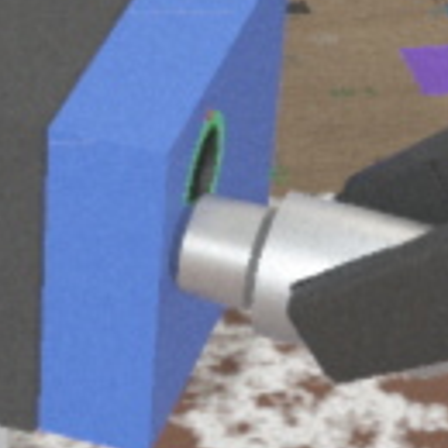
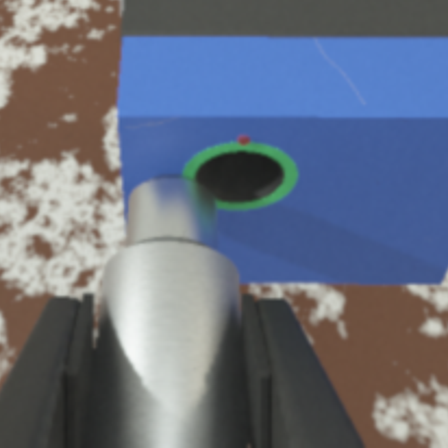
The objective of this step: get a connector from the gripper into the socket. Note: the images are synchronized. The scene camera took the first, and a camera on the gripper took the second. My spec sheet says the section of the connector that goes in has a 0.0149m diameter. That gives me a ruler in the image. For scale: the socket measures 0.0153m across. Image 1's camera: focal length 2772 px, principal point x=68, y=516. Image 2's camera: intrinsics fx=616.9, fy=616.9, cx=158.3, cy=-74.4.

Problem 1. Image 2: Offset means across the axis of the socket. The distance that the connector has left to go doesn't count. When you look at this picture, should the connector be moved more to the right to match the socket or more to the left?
right

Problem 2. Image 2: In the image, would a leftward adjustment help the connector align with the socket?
No

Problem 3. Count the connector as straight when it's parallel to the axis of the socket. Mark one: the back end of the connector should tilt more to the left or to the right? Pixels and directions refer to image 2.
right

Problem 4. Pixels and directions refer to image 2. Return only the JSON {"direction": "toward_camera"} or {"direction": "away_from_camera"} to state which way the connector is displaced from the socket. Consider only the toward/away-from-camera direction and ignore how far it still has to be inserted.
{"direction": "away_from_camera"}

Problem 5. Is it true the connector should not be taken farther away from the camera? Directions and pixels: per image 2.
Yes
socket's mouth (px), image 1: x=203, y=177
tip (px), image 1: x=180, y=239
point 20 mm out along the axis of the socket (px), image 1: x=338, y=206
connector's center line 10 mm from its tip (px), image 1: x=247, y=256
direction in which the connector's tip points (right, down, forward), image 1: [-0.93, -0.26, 0.24]
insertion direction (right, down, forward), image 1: [-0.94, -0.23, 0.23]
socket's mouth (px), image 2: x=239, y=177
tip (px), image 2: x=173, y=191
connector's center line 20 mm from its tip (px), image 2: x=169, y=319
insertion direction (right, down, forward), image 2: [0.01, -0.57, 0.82]
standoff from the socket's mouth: 0 mm
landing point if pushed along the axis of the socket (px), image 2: x=173, y=189
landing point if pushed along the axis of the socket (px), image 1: x=178, y=239

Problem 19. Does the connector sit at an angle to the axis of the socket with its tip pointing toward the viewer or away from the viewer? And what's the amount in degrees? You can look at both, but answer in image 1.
1 degree away

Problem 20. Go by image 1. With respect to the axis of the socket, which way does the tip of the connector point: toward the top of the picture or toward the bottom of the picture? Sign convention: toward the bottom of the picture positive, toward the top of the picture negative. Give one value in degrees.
-2

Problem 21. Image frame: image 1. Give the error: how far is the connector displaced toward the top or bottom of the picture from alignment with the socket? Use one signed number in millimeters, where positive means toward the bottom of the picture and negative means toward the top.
+9 mm

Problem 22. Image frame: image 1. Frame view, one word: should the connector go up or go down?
up
